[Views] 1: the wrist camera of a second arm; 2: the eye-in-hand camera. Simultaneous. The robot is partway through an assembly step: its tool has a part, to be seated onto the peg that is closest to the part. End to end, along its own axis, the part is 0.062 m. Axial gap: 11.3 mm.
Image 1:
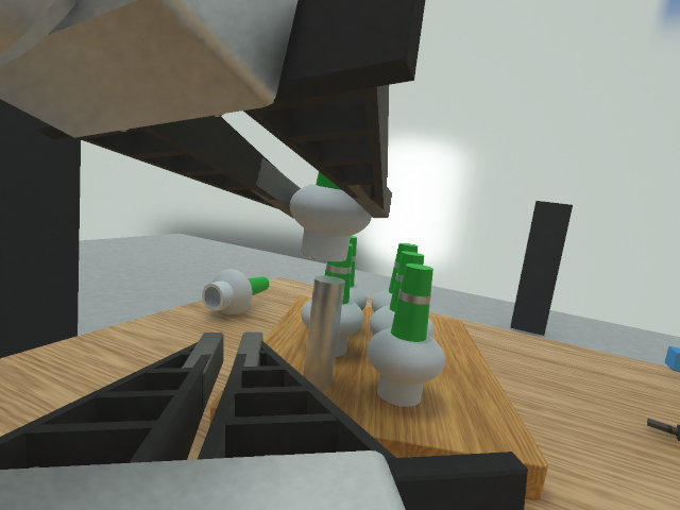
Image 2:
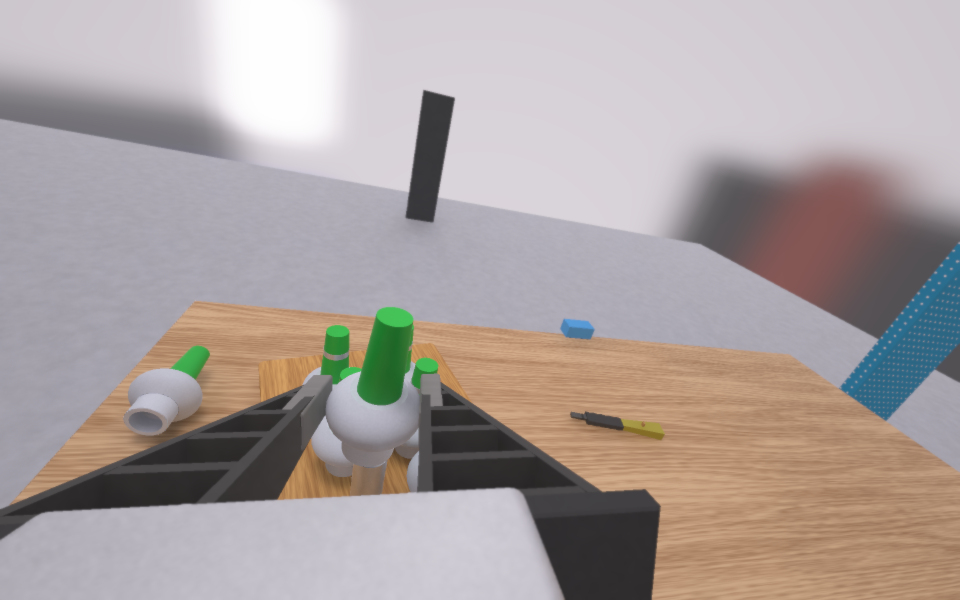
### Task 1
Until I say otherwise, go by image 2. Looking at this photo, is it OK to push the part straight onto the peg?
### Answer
No. Swing the part's upper end 3.0° left, pivoting on its lower end. Move the part 1.8 mm right and 5.4 mm away from the camera. Then slide it straight on.
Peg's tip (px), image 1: (329, 279)
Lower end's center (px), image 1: (323, 255)
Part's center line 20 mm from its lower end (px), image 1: (330, 211)
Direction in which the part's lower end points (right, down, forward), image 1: [-0.17, 0.97, 0.20]
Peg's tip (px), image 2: (371, 454)
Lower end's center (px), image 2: (368, 445)
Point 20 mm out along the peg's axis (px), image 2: (376, 419)
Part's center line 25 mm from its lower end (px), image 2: (377, 399)
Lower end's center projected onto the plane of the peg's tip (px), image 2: (365, 464)
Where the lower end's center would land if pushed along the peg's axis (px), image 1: (320, 280)
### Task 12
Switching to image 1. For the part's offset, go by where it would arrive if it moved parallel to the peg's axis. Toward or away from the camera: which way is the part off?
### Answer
Toward the camera
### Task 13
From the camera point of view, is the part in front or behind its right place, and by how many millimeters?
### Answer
In front, 4.0 mm
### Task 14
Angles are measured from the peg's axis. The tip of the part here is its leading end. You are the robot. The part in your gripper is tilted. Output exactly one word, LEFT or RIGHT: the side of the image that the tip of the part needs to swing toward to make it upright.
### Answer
RIGHT
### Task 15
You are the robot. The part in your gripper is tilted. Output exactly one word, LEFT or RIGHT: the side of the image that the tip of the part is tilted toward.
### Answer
LEFT
